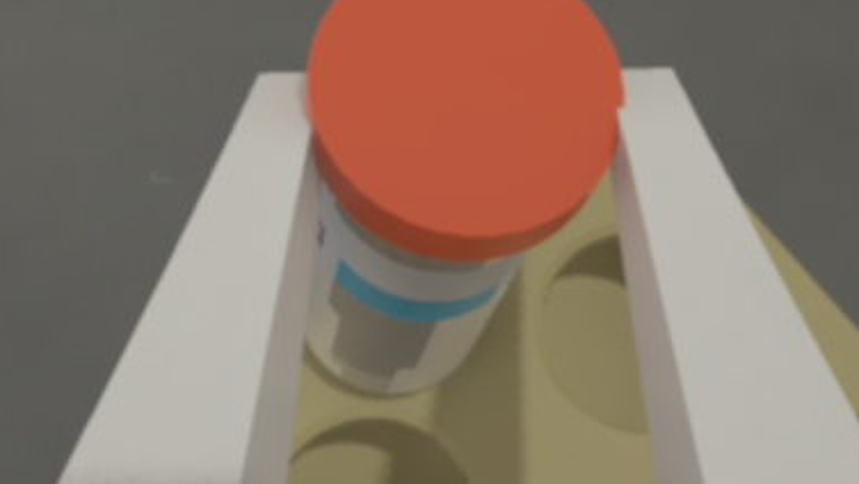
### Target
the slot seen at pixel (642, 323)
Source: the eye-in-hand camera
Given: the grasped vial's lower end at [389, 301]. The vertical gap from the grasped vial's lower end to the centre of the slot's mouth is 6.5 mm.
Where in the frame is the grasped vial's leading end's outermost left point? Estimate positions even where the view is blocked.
[307, 288]

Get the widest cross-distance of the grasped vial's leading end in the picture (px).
167

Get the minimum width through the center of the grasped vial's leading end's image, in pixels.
160

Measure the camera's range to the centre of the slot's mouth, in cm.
20.7 cm

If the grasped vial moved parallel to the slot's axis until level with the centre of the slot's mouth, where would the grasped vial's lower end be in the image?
[392, 315]

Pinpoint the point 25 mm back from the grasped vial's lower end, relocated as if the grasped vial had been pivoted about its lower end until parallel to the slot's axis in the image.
[379, 237]

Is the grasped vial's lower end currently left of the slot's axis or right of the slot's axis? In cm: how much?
3.66 cm left

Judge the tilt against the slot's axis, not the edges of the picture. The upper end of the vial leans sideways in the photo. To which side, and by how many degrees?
Right, 9.5°

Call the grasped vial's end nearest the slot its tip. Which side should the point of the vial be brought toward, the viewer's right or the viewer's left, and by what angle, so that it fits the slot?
The viewer's right, 9.5°
